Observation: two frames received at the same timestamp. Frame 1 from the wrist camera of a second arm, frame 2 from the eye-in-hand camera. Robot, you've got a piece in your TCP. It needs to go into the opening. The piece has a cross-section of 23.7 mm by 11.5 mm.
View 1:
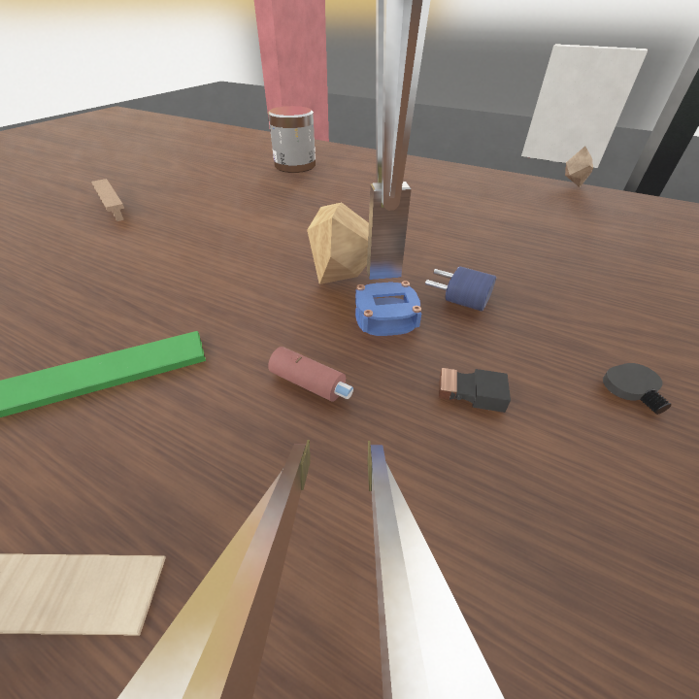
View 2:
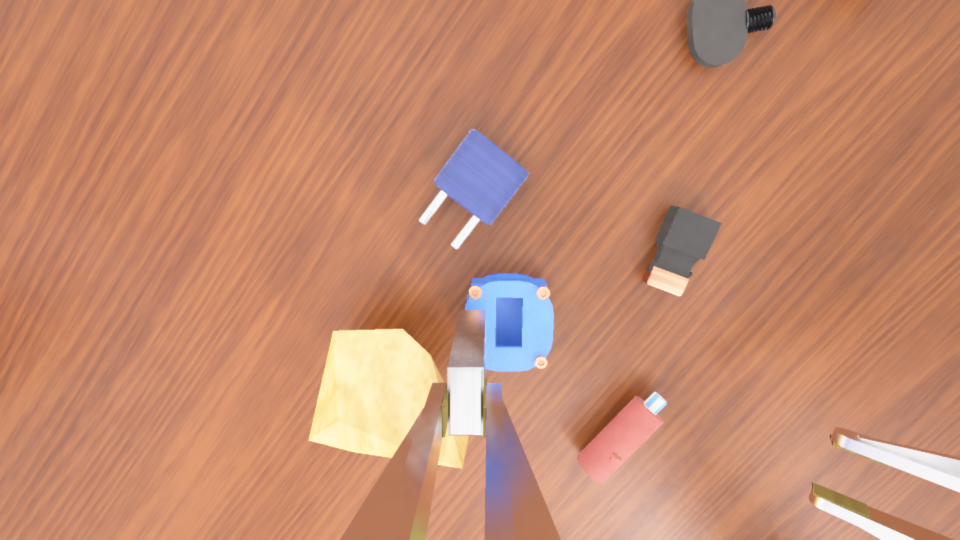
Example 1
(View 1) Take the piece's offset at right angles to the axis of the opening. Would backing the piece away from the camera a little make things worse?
Yes
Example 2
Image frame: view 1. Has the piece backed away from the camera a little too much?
Yes
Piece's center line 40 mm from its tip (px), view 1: [387, 223]
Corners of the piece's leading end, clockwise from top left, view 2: [462, 311], [483, 311], [483, 356], [462, 356]
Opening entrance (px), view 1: [390, 298]
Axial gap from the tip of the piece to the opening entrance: 10 mm
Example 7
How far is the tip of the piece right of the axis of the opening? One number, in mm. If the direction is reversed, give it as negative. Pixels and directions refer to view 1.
-7
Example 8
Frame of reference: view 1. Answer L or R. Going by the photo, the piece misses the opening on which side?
L
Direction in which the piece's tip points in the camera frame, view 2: [0.02, -0.20, 0.98]
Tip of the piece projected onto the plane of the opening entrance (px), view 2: [473, 327]
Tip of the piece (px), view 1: [383, 274]
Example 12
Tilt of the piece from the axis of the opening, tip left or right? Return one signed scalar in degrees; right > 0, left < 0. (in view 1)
0.0
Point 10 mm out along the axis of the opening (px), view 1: [391, 287]
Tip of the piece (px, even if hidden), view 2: [472, 334]
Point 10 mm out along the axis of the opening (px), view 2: [509, 329]
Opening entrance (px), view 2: [509, 322]
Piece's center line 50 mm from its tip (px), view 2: [467, 382]
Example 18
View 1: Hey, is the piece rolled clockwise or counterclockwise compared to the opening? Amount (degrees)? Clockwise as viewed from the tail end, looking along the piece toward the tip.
0.0 degrees
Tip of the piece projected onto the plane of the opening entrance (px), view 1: [382, 286]
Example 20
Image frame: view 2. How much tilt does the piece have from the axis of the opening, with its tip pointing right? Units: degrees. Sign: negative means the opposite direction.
0.0
